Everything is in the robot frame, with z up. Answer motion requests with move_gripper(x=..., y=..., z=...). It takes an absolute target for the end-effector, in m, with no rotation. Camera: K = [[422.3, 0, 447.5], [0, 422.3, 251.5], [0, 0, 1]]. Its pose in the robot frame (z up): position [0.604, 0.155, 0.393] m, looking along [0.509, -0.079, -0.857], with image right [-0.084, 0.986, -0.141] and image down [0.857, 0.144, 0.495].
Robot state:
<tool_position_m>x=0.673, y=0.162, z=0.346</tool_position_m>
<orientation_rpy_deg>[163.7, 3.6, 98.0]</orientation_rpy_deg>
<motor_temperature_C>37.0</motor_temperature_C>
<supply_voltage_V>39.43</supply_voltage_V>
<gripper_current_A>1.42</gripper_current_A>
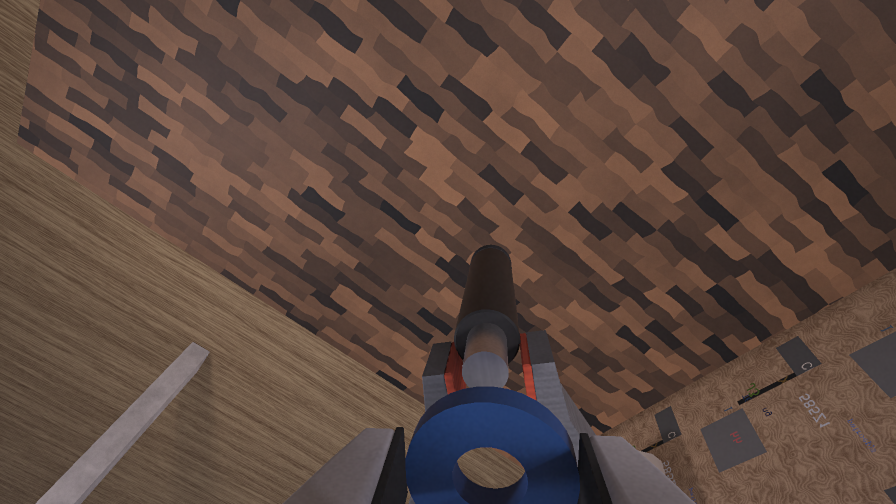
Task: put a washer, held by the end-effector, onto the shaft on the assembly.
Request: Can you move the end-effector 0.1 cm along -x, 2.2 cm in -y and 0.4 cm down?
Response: move_gripper(x=0.672, y=0.140, z=0.342)
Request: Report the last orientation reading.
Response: [163.7, 3.6, 98.0]
